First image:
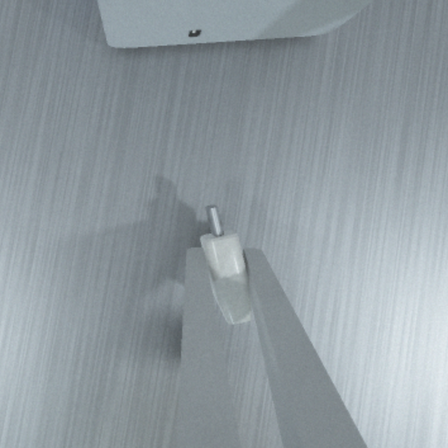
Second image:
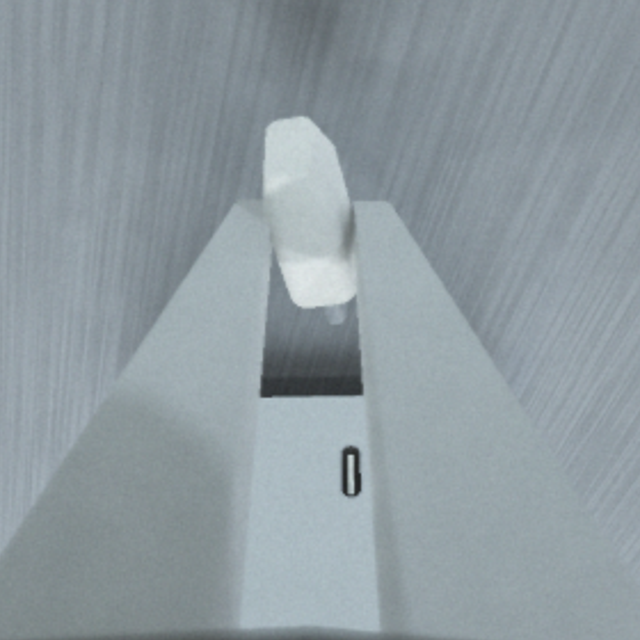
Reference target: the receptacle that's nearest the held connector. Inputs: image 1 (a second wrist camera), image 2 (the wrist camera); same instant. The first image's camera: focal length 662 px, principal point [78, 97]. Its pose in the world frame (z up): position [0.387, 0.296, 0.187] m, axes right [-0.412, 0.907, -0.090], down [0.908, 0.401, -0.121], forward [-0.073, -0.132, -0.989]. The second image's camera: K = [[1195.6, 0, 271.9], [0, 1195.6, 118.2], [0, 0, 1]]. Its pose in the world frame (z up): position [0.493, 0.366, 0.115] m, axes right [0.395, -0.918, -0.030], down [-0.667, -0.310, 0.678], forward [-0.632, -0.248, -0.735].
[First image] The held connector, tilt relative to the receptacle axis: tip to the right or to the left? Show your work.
Tip at [211, 206]
20 mm back along its center line: [230, 288]
If it were straight, that would be at [217, 290]
The difference has a component of 13.6 px to the right
At about 4.24 px/mm, that's 13.6 / 4.24 = 3.2 mm
Its back end leans asin(3.2 / 20) = 9° that way, so its tip points to the left
Final answer: Left
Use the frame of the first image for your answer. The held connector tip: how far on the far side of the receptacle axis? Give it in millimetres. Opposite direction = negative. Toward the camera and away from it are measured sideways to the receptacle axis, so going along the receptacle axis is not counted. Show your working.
The first image: tip at [211, 206], receptacle at [194, 33]
The second image: tip at [336, 299], receptacle at [350, 471]
Let g be the gap along the axis, d the offset away from the first image's camera, and s the offset to the right in the first image
s ≈ 1.0 mm
In the first image it looks 42.2 mm out along the axis: 0.98 g + 0.21 d = 42.2
In the second image it looks 20.7 mm out along the axis: 0.51 g + 0.86 d - 0.07 s = 20.7
Solving: g = 43.4 mm, d = -1.6 mm
Final answer: -1.6
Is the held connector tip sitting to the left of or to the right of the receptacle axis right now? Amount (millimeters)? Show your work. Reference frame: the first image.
Tip at [211, 206], receptacle at [194, 33]
Gap along the axis ≈ 43.6 mm
Pushed straight in, it lands at [198, 31]
Its miss has a component of 4.1 px to the right
Scale that way ≈ 4.0 px/mm
Offset = 4.1 / 4.0 = 1.0 mm
Final answer: Right, 1.0 mm
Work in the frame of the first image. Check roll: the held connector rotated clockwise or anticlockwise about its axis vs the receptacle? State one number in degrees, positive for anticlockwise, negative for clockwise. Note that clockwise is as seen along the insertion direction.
0
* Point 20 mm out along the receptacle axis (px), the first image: [200, 111]
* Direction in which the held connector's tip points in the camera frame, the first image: [-0.21, -0.97, 0.14]
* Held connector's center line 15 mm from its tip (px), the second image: [311, 219]
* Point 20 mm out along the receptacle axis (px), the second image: [347, 394]
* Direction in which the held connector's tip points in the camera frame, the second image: [0.23, 0.72, 0.65]
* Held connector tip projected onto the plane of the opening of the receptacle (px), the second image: [345, 483]
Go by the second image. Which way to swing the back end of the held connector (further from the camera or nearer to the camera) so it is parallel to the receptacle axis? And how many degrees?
0°
